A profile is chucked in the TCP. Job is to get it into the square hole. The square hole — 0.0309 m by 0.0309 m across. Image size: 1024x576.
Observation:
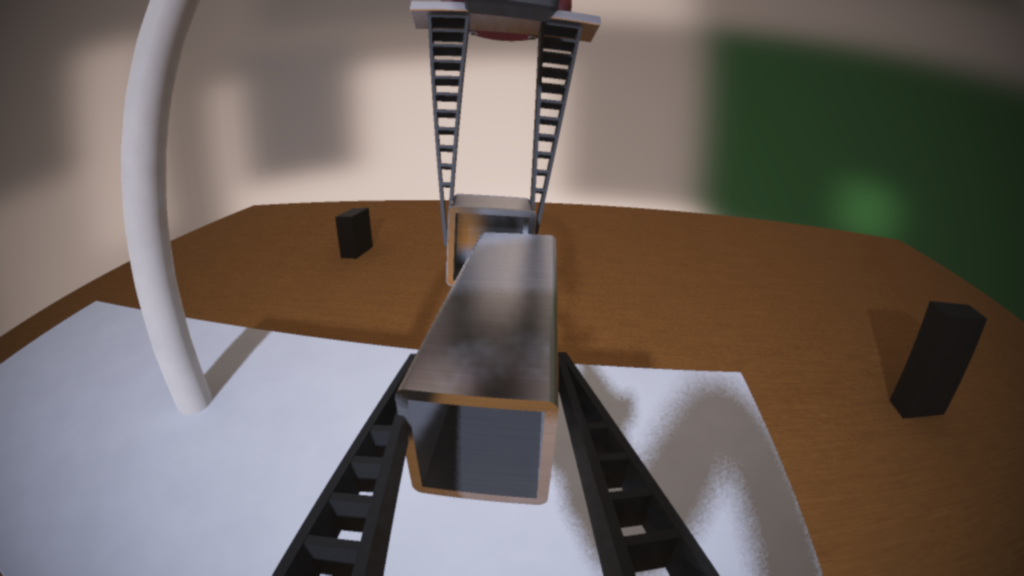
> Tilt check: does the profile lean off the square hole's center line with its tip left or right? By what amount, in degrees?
Right, 8°
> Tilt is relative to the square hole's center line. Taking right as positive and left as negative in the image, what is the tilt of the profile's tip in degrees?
8°
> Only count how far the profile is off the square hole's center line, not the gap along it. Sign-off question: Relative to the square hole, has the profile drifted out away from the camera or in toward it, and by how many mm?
Out away from the camera, 4.0 mm
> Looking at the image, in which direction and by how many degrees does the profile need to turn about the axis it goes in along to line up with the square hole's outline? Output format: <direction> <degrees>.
clockwise 4
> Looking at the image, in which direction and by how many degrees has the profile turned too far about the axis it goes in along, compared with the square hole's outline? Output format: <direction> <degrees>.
counterclockwise 4
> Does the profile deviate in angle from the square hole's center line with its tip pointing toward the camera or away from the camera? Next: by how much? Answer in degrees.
Away, 3°
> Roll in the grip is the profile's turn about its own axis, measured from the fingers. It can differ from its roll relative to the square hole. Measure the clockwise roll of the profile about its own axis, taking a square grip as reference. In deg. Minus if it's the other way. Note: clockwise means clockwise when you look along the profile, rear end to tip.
0
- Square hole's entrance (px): [490, 249]
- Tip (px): [516, 269]
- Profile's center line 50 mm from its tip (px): [503, 330]
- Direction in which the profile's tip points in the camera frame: [0.10, -0.41, 0.91]
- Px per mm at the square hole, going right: 2.3
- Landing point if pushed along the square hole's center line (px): [514, 256]
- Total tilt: 8°
